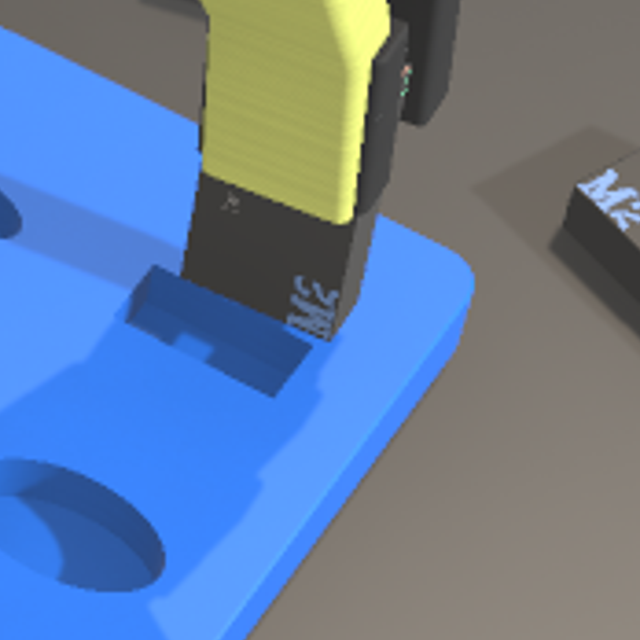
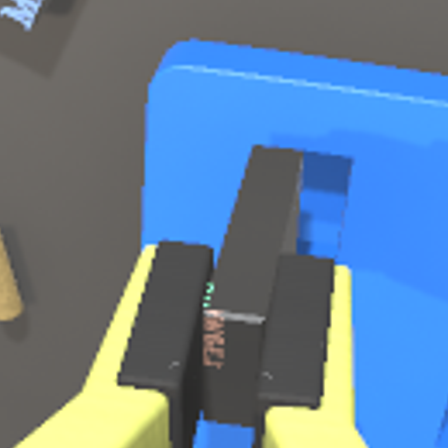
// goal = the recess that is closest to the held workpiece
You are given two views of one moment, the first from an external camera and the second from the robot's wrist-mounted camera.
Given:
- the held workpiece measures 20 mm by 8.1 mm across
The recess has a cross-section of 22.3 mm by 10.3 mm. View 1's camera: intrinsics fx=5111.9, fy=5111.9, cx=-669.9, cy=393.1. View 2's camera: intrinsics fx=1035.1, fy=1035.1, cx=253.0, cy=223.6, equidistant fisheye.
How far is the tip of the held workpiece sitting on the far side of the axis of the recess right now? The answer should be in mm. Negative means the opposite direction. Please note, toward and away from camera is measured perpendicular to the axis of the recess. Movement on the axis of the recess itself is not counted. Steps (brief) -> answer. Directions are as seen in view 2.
View 2: leading end at (275, 198), recess at (313, 210)
View 1: leading end at (268, 292), recess at (213, 330)
Let g be the gap along the axis, d the offset away from view 2's camera, and s the offset to the right in view 2
s ≈ -6.5 mm
In view 2 it looks -1.1 mm out along the axis: 0.54 g + 0.84 d + 0.03 s = -1.1
In view 1 it looks 5.4 mm across the axis (right is positive): -0.93 d - 0.36 s = 5.4
Solving: g = 3.4 mm, d = -3.3 mm
Final answer: -3.3
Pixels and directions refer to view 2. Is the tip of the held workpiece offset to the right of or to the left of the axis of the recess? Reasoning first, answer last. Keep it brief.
Leading end at (275, 198), recess at (313, 210)
Gap along the axis ≈ 3.5 mm
Pushed straight in, it lands at (277, 187)
Its miss has a component of 39.3 px left
Scale that way ≈ 6.03 px/mm
Offset = 39.3 / 6.03 = 6.5 mm
Final answer: left
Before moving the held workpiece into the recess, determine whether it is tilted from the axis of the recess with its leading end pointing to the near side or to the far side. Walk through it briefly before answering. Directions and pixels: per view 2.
If it were straight, the held workpiece would be seen about 32° from end-on
It's seen about 34° from end-on
Its back end leans 34 - 32 = 2° to the far side, so its leading end points to the near side
Final answer: near side
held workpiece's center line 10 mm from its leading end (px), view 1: (279, 236)
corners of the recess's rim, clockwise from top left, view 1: (153, 263), (314, 345), (273, 399), (112, 316)
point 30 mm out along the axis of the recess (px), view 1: (250, 168)
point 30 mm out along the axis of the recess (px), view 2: (296, 322)
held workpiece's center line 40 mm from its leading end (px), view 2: (233, 364)
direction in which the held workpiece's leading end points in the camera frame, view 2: [0.16, -0.56, 0.81]
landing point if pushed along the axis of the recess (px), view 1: (263, 310)
